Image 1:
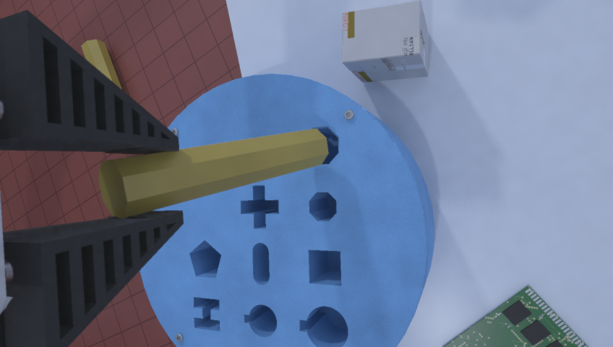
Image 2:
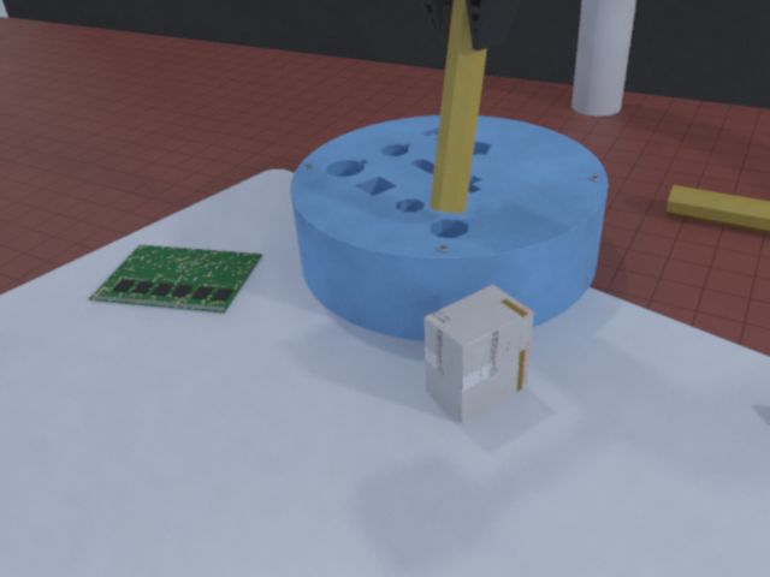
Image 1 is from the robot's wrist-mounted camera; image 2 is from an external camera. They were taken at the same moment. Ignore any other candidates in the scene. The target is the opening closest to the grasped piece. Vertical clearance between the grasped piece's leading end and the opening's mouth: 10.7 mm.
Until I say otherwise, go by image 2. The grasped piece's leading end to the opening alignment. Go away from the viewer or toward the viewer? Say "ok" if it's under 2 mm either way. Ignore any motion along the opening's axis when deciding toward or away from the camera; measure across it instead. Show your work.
Image 2: leading end at (447, 209), opening at (448, 227)
Image 1: leading end at (313, 147), opening at (320, 146)
Let g be the gap along the axis, d the offset away from image 2's camera, and s the offset to the right in image 2
s ≈ -0.5 mm
In image 2 it looks 9.8 mm out along the axis: 0.86 g + 0.51 d = 9.8
In image 1 it looks 1.3 mm across the axis (down is positive): 0.9 d - 0.43 s = 1.3
Solving: g = 10.7 mm, d = 1.2 mm
Answer: ok
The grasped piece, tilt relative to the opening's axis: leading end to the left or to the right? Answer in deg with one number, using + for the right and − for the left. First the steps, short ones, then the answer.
Leading end at (447, 209)
50 mm back along its center line: (458, 117)
If it were straight, that would be at (447, 123)
The difference has a component of 11.8 px to the right
At about 1.92 px/mm, that's 11.8 / 1.92 = 6.1 mm
Its tail end leans asin(6.1 / 50) = 7° that way, so its leading end points to the left
Answer: -7
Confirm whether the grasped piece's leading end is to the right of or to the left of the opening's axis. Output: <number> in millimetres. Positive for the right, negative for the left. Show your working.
Leading end at (447, 209), opening at (448, 227)
Gap along the axis ≈ 10.7 mm
Pushed straight in, it lands at (447, 226)
Its miss has a component of 0.8 px to the left
Scale that way ≈ 1.79 px/mm
Offset = 0.8 / 1.79 = 0.4 mm
Answer: -0.4
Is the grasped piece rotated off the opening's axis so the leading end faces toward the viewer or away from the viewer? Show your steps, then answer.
If it were straight, the grasped piece would be seen about 61° from end-on
It's seen about 82° from end-on
Its tail end leans 82 - 61 = 21° away from the viewer, so its leading end points toward the viewer
Answer: Toward
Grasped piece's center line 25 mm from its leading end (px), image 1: (281, 153)
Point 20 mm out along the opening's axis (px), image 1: (307, 143)
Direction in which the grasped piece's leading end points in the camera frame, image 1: [0.64, -0.18, 0.74]
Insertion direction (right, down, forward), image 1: [0.38, 0.01, 0.92]
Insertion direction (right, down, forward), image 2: [0.05, 0.81, 0.58]
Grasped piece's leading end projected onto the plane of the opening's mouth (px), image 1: (320, 148)
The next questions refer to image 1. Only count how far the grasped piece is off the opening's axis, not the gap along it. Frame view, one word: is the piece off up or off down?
down
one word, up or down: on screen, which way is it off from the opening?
down
